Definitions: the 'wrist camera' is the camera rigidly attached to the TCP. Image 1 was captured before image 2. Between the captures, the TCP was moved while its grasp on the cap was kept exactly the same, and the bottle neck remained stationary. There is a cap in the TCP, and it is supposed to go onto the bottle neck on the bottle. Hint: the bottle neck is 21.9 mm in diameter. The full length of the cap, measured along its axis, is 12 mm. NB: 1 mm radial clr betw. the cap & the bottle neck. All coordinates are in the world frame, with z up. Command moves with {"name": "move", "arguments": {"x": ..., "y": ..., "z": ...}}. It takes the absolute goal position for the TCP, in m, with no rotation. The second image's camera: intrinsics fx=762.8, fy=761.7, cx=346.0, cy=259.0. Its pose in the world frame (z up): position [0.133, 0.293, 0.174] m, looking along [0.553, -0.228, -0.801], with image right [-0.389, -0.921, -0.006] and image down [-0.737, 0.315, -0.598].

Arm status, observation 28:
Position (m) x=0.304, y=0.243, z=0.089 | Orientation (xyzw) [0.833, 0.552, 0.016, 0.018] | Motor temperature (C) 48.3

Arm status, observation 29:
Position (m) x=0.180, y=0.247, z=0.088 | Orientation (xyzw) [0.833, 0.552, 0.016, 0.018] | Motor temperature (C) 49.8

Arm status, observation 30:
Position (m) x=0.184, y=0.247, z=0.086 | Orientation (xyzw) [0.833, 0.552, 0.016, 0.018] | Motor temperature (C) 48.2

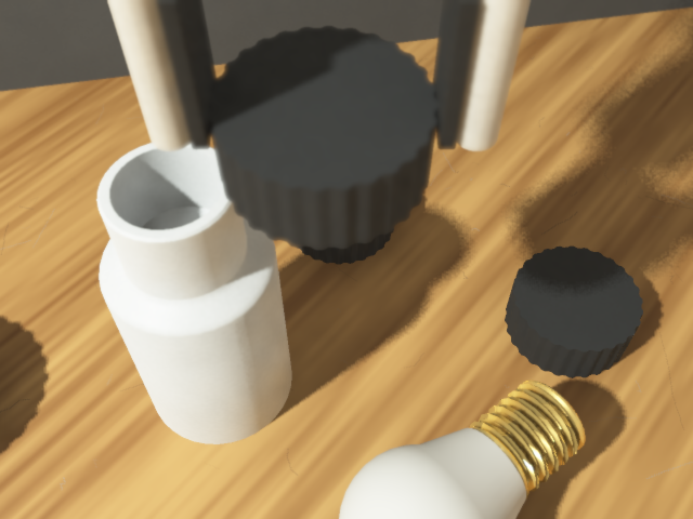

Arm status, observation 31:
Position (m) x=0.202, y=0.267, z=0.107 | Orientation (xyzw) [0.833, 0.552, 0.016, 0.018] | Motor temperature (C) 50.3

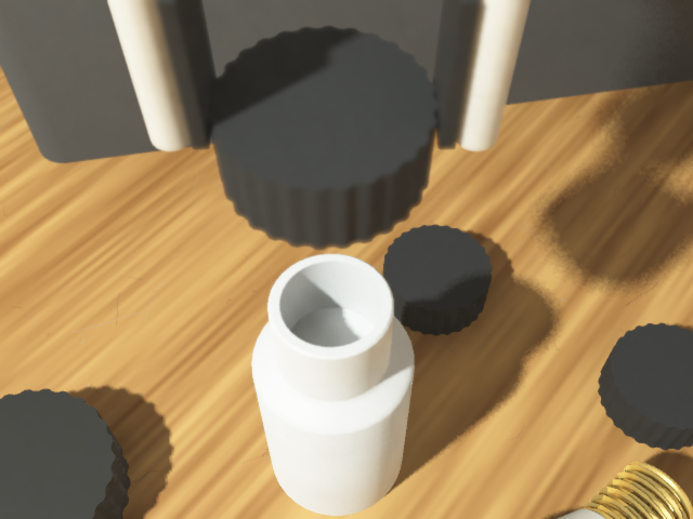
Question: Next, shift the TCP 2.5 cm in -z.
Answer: {"name": "move", "arguments": {"x": 0.202, "y": 0.267, "z": 0.082}}
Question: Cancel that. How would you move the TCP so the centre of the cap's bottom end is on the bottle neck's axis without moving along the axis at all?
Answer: {"name": "move", "arguments": {"x": 0.202, "y": 0.267, "z": 0.107}}
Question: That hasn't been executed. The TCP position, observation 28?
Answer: x=0.304, y=0.243, z=0.089
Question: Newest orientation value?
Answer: [0.833, 0.552, 0.016, 0.018]
